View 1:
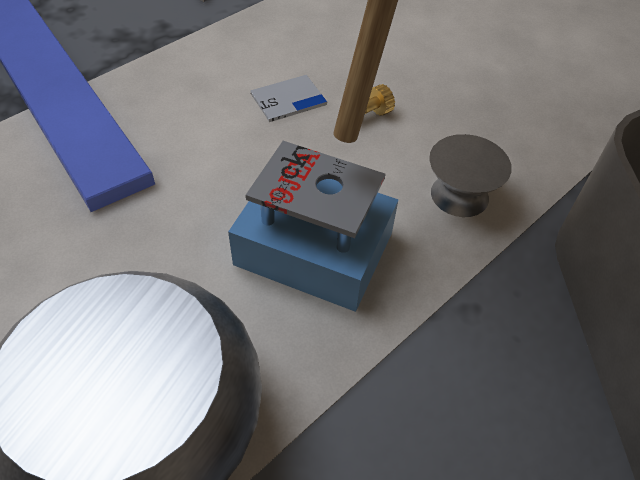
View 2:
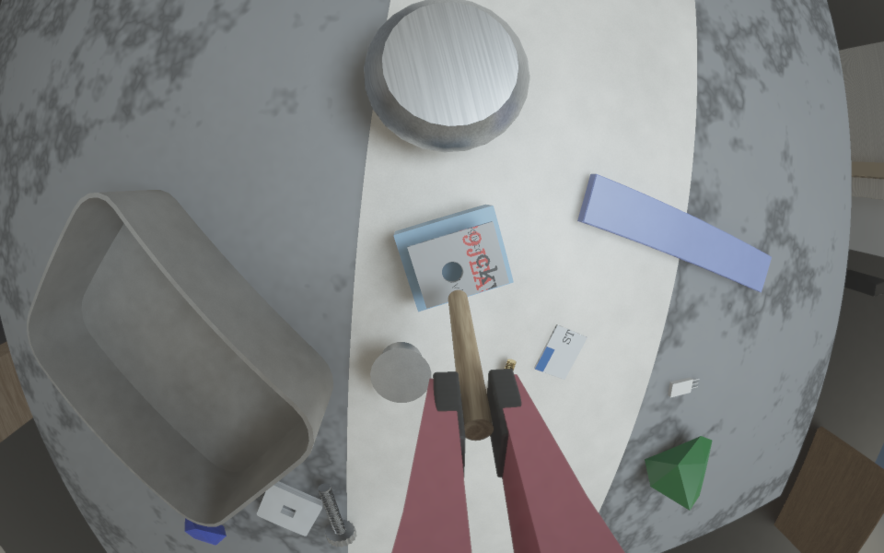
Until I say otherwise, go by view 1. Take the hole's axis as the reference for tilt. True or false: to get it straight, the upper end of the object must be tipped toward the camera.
True
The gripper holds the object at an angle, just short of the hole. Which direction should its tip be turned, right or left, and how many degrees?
Right, 9 degrees
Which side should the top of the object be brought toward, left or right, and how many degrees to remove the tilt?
Left, 9°
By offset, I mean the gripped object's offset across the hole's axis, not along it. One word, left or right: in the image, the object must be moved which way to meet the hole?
left
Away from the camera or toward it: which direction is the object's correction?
Toward the camera.
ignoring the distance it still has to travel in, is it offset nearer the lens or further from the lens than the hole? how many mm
further from the lens, 7.0 mm
